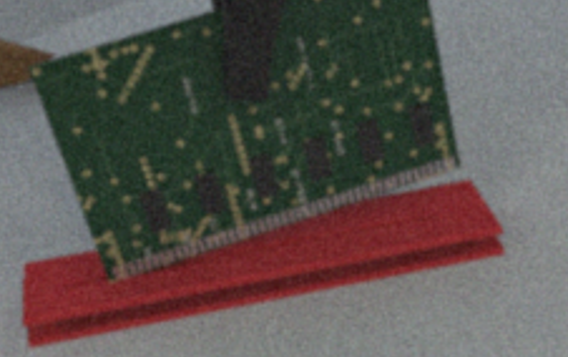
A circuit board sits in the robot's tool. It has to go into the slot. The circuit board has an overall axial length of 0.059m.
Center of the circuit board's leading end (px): (288, 223)
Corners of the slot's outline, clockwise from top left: (69, 282), (427, 213), (429, 218), (69, 287)
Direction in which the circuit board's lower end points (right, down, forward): [0.20, 0.80, 0.56]
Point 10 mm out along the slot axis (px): (246, 215)
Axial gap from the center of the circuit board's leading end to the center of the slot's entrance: 5 mm
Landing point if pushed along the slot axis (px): (291, 241)
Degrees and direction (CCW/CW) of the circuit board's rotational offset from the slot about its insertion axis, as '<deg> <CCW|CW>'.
4.4 CCW
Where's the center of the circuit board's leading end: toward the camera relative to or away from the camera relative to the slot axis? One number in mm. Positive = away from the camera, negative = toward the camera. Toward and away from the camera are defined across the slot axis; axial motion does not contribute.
1
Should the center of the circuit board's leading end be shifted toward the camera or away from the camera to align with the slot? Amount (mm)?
Toward, 1 mm
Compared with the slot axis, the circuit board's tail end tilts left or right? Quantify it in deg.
Left, 6.0 degrees
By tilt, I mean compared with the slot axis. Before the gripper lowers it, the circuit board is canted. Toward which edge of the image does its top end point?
Left
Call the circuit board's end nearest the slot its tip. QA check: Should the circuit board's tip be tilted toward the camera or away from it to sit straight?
The tip should be tilted 1.8° toward the camera.
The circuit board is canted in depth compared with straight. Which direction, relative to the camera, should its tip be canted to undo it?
Toward the camera
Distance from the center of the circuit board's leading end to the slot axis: 10 mm
